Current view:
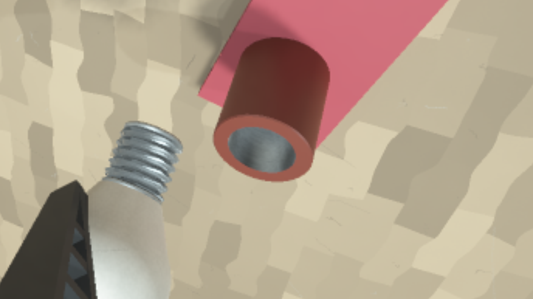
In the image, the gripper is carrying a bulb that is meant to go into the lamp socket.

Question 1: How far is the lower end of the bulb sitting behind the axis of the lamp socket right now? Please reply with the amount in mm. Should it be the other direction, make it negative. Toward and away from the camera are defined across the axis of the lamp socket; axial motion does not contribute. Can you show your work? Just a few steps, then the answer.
Leading end at [154, 134], lamp socket at [261, 150]
Gap along the axis ≈ 12.9 mm
Pushed straight in, it lands at [169, 100]
Its miss has a component of 14.9 px toward the viewer
Scale that way ≈ 2.34 px/mm
Offset = 14.9 / 2.34 = 6.4 mm
=> -6.4
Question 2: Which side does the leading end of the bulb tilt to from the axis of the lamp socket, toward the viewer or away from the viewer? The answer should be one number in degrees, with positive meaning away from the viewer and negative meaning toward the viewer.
-20
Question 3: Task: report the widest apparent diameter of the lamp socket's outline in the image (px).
70
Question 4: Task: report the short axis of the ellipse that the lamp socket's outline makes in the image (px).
42
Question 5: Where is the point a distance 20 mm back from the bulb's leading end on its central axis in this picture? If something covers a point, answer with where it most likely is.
[125, 206]
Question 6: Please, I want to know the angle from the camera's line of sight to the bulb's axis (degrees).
73
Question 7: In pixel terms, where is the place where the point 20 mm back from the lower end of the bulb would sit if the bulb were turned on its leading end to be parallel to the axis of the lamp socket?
[127, 195]
